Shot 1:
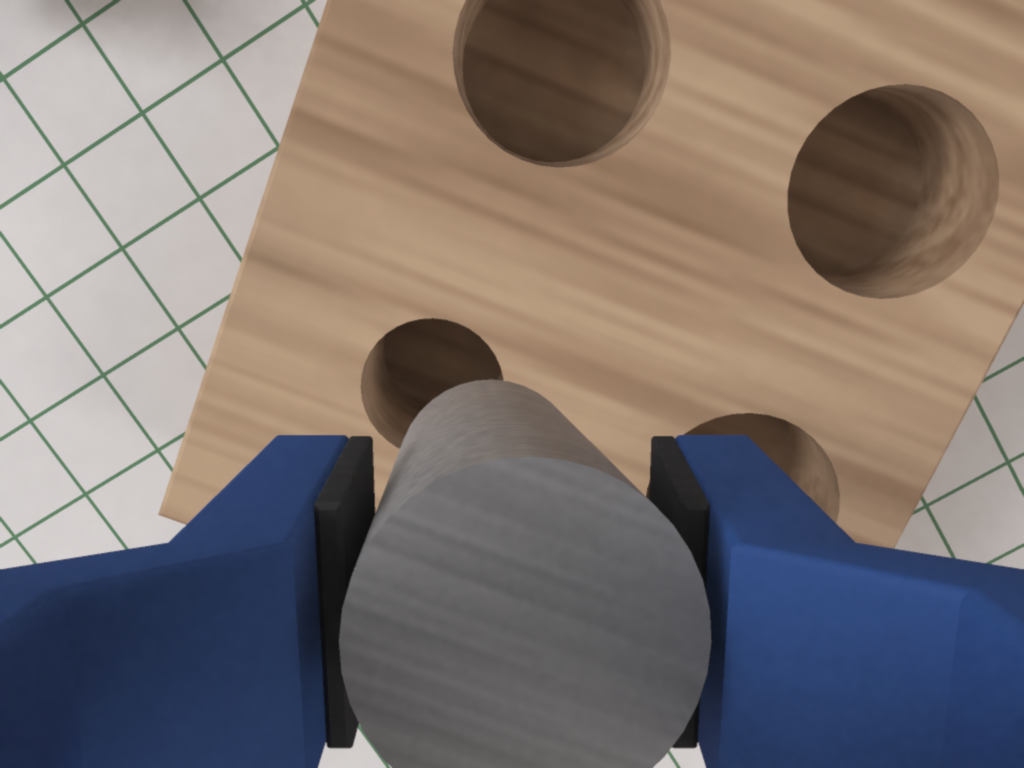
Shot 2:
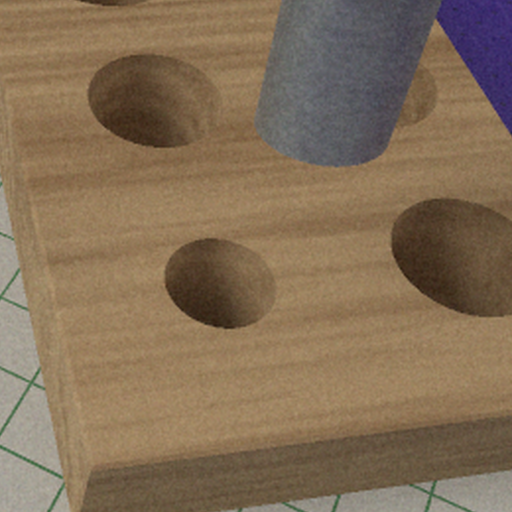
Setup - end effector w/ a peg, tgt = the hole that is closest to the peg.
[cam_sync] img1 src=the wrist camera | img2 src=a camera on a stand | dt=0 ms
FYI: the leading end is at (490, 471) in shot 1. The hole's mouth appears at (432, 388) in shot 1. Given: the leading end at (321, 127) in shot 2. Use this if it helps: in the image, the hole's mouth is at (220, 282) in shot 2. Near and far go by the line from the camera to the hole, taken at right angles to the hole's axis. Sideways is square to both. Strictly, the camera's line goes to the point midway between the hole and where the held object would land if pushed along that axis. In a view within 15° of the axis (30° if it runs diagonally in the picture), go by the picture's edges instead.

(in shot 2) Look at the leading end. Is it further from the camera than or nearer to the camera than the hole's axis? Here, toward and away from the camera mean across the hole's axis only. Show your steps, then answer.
Shot 2: leading end at (321, 127), hole at (220, 282)
Shot 1: leading end at (490, 471), hole at (432, 388)
Let g be the gap along the axis, d the offset away from shot 2's camera, and s the offset to the right in shot 2
s ≈ 7.6 mm
In shot 2 it looks 37.0 mm out along the axis: 0.64 g + 0.77 d - 0.02 s = 37.0
In shot 1 it looks 9.2 mm out along the axis: 0.26 g - 0.76 d + 0.59 s = 9.2
Solving: g = 46.4 mm, d = 9.7 mm
Answer: further
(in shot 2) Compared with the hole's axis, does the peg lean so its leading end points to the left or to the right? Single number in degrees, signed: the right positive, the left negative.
+6
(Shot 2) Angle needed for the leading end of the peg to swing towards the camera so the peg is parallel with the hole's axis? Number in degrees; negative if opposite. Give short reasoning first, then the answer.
Leading end at (321, 127)
20 mm back along its center line: (347, 37)
If it were straight, that would be at (355, 48)
The difference has a component of 9.3 px further from the camera
At about 3.26 px/mm, that's 9.3 / 3.26 = 2.9 mm
Its rear end leans asin(2.9 / 20) = 8° that way, so its leading end points nearer to the camera
Answer: -8
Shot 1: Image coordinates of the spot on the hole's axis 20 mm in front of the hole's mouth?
(423, 417)
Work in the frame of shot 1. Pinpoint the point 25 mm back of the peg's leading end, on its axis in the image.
(497, 504)
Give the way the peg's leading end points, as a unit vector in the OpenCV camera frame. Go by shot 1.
[-0.06, -0.08, 1.00]
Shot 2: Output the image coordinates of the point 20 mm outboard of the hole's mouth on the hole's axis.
(240, 229)
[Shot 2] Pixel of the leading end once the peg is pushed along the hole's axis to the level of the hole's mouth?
(260, 265)
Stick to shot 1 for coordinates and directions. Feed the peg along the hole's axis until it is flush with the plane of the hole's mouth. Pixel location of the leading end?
(495, 392)
